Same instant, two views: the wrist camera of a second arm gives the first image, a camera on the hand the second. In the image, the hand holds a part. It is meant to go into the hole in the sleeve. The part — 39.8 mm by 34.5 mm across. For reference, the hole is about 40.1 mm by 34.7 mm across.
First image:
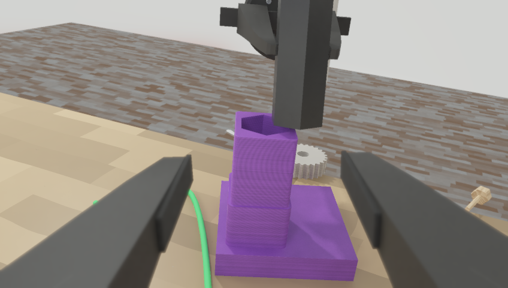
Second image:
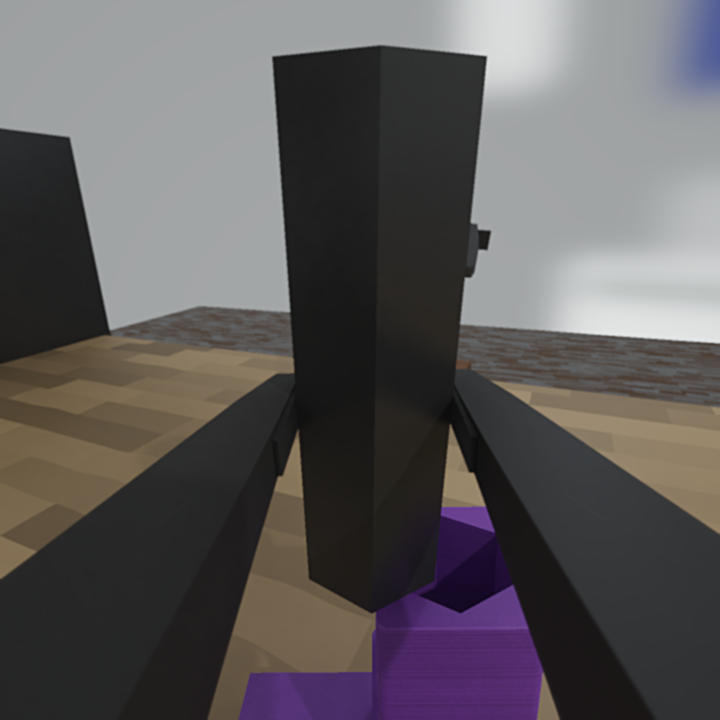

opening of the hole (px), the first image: (265, 124)
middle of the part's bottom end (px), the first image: (296, 122)
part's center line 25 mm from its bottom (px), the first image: (298, 88)
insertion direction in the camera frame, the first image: [-0.08, 0.90, 0.42]
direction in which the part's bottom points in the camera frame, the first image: [-0.04, 0.96, 0.29]
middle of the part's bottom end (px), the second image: (371, 550)
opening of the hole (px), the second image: (447, 557)
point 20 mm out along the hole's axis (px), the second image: (449, 499)
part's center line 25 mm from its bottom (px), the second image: (372, 484)
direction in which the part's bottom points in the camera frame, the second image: [0.00, 0.90, 0.44]
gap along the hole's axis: 2.9 mm
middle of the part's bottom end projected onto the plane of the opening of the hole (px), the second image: (371, 558)
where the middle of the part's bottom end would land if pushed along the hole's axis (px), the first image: (295, 126)
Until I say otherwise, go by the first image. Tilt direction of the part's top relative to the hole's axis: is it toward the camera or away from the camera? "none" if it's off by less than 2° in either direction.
away
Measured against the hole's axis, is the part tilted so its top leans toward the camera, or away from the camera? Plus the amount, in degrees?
away, 8°
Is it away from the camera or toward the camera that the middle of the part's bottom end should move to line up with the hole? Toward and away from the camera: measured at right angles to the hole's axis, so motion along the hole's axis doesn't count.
toward
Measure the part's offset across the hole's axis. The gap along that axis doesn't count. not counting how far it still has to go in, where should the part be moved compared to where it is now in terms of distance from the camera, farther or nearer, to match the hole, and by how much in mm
nearer, 3.2 mm
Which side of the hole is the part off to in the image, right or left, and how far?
Right, 22.4 mm
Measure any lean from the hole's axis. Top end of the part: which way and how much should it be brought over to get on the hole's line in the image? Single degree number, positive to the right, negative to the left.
3°
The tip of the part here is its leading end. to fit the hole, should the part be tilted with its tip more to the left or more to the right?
left
